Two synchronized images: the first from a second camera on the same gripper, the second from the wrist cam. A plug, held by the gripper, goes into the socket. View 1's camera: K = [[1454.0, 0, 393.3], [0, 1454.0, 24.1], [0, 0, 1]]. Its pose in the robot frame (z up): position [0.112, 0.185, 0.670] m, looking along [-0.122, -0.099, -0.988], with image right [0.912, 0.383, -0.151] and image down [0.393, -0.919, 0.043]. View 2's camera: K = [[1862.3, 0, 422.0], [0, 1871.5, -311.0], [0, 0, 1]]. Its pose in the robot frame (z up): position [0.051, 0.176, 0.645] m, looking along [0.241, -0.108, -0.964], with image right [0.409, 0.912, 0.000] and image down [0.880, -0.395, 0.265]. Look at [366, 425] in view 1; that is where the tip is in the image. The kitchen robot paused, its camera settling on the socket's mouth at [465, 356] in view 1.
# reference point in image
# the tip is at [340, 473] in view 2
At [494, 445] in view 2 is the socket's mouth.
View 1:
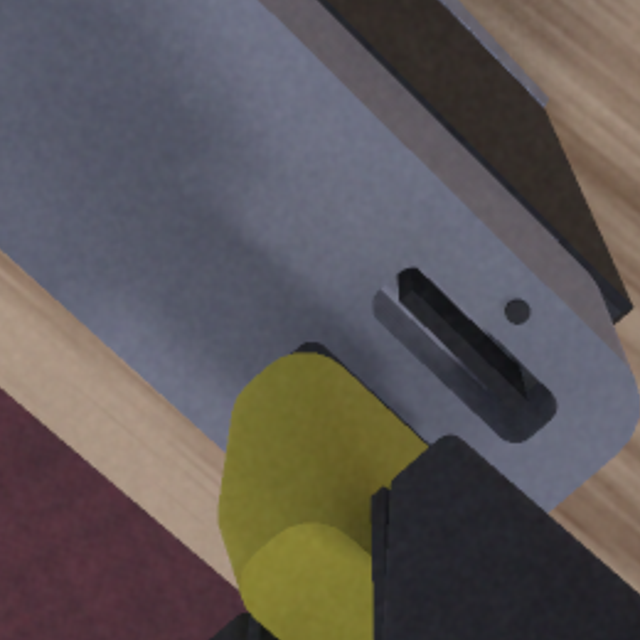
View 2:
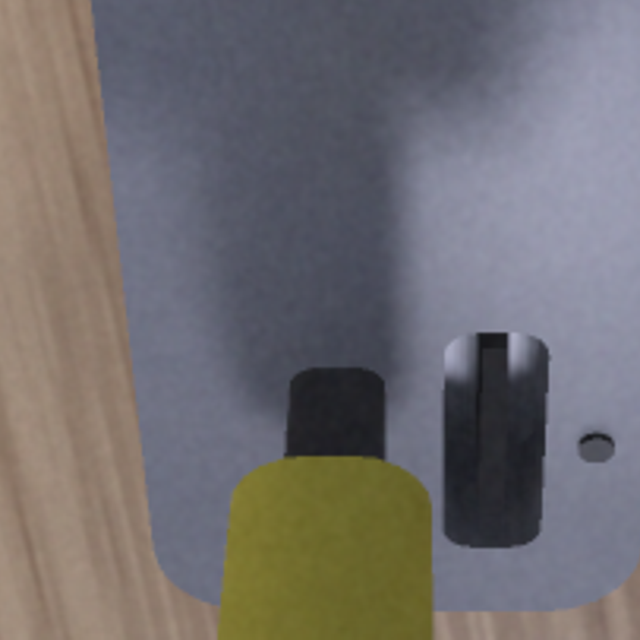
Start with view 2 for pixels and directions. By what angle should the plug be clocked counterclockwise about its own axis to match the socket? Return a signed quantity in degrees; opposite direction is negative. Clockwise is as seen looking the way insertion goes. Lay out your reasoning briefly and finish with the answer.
Across its tip, its midline runs from [294, 473] to [386, 473]
Matched to the socket, that would run from [294, 473] to [386, 473]
So it's rolled about 0°
Final answer: 0
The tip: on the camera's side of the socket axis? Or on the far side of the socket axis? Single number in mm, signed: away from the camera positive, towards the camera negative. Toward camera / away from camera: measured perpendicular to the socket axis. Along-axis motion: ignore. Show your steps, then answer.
View 2: tip at [340, 473], socket at [494, 445]
View 1: tip at [366, 425], socket at [465, 356]
Let g be the gap along the axis, d the offset away from view 2's camera, and s the offset to the right in view 2
s ≈ -8.2 mm
In view 2 it looks 1.1 mm out along the axis: 0.79 g + 0.61 d + 0.03 s = 1.1
In view 1 it looks -8.3 mm across the axis (right is positive): 0.56 d + 0.83 s = -8.3
Solving: g = 3.8 mm, d = -2.7 mm
Final answer: -2.7
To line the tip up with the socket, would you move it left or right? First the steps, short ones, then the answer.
Tip at [340, 473], socket at [494, 445]
Gap along the axis ≈ 3.8 mm
Pushed straight in, it lands at [343, 411]
Its miss has a component of 150.9 px left
Scale that way ≈ 18.3 px/mm
Offset = 150.9 / 18.3 = 8.2 mm
Final answer: Right
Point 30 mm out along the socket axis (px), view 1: [503, 586]
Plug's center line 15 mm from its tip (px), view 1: [370, 538]
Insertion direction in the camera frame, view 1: [-0.03, -0.23, 0.97]
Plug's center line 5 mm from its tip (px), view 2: [336, 560]
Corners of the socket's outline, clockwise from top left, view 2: [444, 333], [550, 333], [540, 547], [442, 547]
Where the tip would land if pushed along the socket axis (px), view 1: [366, 401]
